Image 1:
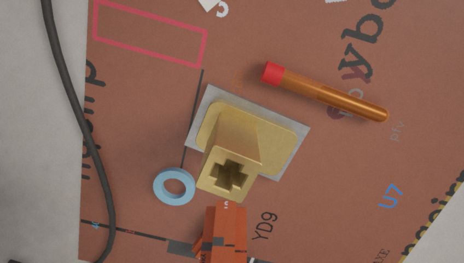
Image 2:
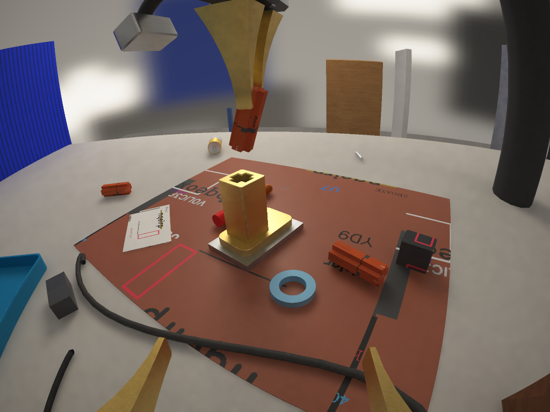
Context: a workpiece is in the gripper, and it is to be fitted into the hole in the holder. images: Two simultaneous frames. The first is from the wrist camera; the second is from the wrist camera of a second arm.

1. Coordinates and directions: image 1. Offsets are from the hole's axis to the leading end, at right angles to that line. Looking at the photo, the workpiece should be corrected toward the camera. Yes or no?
Yes
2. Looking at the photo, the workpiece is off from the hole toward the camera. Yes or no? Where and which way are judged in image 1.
No
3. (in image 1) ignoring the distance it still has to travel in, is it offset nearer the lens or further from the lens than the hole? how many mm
further from the lens, 2 mm
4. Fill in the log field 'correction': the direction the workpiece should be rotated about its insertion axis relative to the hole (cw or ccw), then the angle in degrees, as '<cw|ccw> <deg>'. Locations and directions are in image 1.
cw 22
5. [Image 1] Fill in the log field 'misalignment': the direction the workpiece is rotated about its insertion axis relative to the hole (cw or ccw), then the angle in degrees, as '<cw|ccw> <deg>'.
ccw 22
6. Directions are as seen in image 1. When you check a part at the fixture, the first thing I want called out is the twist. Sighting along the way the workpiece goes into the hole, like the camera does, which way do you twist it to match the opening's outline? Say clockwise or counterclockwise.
clockwise
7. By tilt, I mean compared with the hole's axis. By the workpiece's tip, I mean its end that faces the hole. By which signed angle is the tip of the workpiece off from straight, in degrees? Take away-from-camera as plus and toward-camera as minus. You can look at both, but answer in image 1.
-19°
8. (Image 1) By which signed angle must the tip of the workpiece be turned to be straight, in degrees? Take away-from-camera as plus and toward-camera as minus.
+19°
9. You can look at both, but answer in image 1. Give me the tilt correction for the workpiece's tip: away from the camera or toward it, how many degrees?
Away from the camera, 19°
